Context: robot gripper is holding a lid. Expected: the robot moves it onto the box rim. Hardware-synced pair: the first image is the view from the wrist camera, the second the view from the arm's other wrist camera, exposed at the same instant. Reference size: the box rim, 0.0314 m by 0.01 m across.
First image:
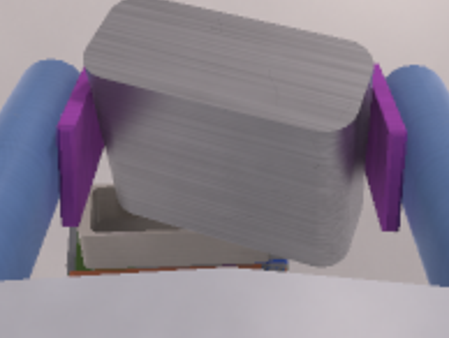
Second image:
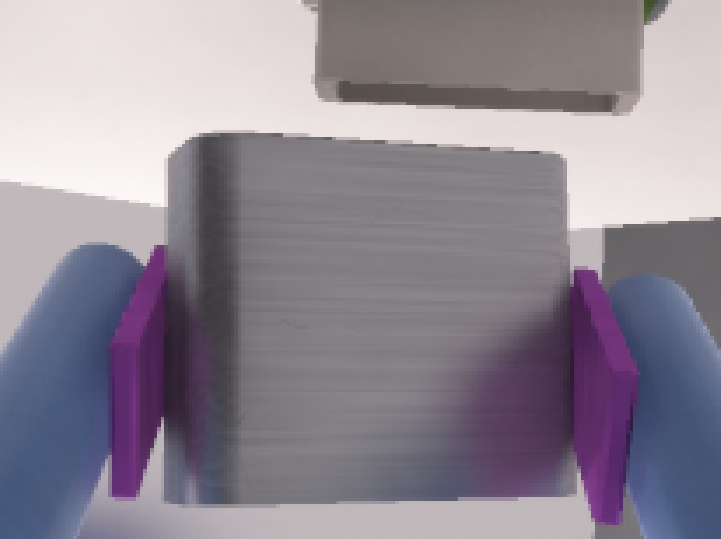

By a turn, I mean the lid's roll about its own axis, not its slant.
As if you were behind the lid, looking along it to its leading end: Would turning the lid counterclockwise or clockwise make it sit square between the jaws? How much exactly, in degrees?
19.5° counterclockwise
